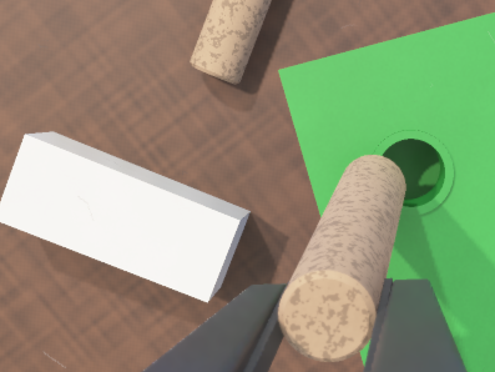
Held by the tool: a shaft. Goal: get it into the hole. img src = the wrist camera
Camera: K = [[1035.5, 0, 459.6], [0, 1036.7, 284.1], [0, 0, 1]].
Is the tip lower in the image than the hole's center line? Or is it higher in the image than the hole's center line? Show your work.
Tip at (373, 185), hole at (411, 173)
Gap along the axis ≈ 5.6 mm
Pushed straight in, it lands at (373, 183)
Its miss has a component of 10.6 px toward the bottom of the picture
Scale that way ≈ 4.21 px/mm
Offset = 10.6 / 4.21 = 2.5 mm
So: lower

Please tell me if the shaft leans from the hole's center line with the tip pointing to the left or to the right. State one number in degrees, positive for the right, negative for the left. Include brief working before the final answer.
Tip at (373, 185)
50 mm back along its center line: (351, 247)
If it were straight, that would be at (373, 206)
The difference has a component of 22.7 px to the left
At about 5.38 px/mm, that's 22.7 / 5.38 = 4.2 mm
Its rear end leans asin(4.2 / 50) = 5° that way, so its tip points to the right
So: 5

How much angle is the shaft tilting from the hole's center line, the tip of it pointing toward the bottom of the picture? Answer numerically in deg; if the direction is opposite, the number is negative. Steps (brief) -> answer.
Tip at (373, 185)
50 mm back along its center line: (351, 247)
If it were straight, that would be at (373, 206)
The difference has a component of 41.2 px toward the bottom of the picture
At about 5.34 px/mm, that's 41.2 / 5.34 = 7.7 mm
Its rear end leans asin(7.7 / 50) = 9° that way, so its tip points toward the top of the picture
So: -9
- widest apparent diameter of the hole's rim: 68 px
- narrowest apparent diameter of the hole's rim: 67 px
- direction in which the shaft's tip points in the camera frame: [0.00, -0.32, 0.95]
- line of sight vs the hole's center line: 4°
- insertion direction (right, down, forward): [-0.08, -0.17, 0.98]
